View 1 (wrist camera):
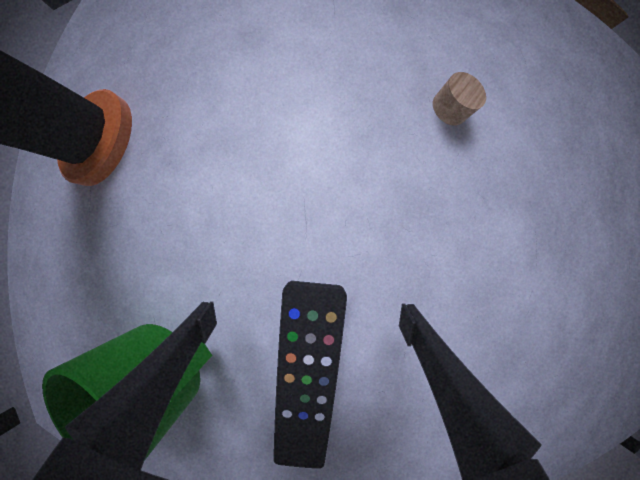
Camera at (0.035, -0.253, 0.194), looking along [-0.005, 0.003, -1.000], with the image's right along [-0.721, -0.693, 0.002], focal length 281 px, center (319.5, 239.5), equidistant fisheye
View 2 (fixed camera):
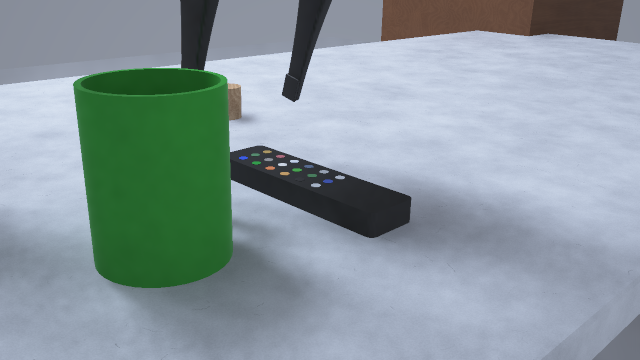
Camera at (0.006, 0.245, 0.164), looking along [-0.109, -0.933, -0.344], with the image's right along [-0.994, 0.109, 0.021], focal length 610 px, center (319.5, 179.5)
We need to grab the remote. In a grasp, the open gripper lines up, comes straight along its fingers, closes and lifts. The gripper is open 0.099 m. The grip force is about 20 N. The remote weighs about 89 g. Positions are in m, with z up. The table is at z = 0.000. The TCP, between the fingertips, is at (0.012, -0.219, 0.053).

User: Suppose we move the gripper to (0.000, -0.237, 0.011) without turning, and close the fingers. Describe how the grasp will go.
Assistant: It's held firmly, and lifts cleanly.

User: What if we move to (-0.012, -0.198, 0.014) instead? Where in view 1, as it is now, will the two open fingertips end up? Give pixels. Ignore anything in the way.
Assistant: (242, 342) and (385, 343)

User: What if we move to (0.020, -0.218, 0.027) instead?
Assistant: (220, 294) and (379, 296)

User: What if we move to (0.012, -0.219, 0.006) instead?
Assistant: (238, 295) and (381, 297)

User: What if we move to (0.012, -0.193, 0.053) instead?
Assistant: (189, 341) and (365, 348)

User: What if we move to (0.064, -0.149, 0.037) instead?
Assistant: (117, 316) and (247, 331)

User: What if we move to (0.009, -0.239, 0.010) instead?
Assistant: (260, 281) and (406, 281)

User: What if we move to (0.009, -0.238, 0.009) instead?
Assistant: (259, 281) and (404, 281)
